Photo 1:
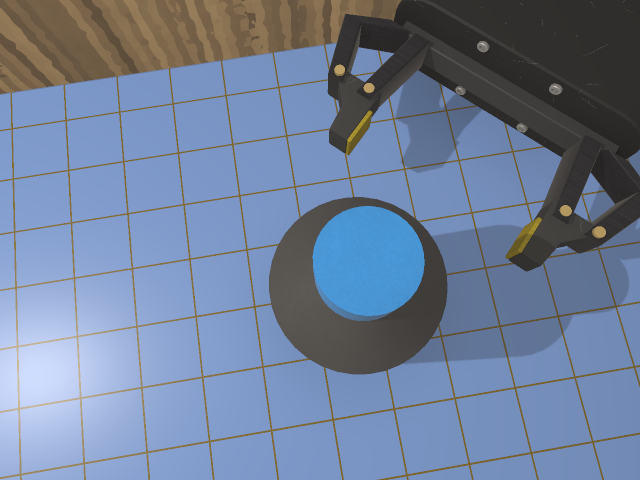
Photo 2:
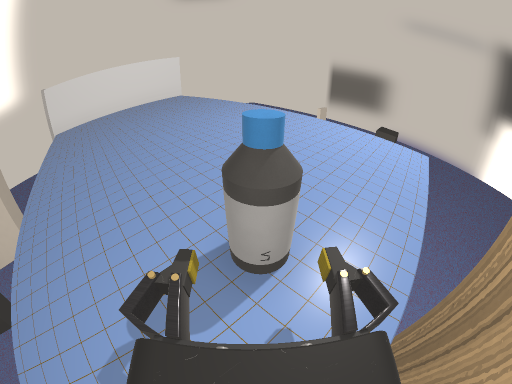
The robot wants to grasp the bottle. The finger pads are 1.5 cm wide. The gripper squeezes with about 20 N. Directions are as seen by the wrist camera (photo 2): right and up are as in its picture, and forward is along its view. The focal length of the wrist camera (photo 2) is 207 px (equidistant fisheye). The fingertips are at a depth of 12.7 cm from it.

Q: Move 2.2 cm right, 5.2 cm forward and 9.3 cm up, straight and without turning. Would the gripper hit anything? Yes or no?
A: Yes

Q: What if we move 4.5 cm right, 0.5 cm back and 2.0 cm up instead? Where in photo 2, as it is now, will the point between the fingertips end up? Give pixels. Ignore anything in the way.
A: [331, 226]

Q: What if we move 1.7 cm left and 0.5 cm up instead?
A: [232, 249]

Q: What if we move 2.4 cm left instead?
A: [222, 257]
